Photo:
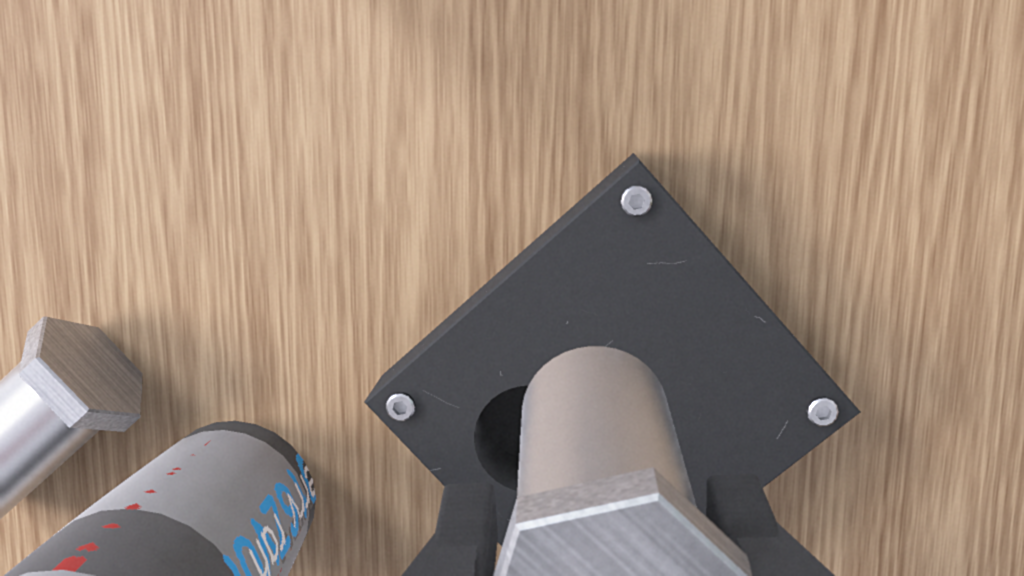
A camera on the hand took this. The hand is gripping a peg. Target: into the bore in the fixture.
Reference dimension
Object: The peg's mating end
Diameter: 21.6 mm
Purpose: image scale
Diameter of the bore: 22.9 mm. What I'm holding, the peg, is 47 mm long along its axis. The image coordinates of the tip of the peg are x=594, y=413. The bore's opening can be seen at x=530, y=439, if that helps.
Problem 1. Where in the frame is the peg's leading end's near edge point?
x=599, y=346

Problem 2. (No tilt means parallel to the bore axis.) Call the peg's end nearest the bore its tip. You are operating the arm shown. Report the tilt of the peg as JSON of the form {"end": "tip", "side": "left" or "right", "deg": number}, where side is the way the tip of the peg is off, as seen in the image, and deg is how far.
{"end": "tip", "side": "left", "deg": 2}

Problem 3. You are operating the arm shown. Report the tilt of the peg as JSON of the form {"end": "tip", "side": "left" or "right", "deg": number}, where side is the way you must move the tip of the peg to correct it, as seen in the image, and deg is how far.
{"end": "tip", "side": "right", "deg": 2}

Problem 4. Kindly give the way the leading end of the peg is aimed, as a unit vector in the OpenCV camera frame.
[0.04, -0.31, 0.95]

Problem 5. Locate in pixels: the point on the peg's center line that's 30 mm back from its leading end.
x=606, y=523

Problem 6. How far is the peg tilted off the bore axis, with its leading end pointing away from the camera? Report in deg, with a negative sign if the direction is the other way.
-6

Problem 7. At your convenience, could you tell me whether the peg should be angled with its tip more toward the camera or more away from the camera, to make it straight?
Away

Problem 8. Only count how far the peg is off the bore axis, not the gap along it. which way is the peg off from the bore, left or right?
right

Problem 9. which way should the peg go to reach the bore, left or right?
left

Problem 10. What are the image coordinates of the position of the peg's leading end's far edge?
x=590, y=477

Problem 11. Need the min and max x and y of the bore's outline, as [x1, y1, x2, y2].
[474, 385, 587, 492]

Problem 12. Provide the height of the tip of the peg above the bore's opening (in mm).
46.0 mm

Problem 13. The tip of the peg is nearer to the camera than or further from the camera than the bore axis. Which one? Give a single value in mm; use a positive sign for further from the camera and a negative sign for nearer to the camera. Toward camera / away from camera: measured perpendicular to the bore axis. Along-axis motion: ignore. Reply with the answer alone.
-22.4

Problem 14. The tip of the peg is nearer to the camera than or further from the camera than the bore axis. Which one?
nearer

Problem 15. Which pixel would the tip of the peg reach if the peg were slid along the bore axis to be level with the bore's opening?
x=590, y=335
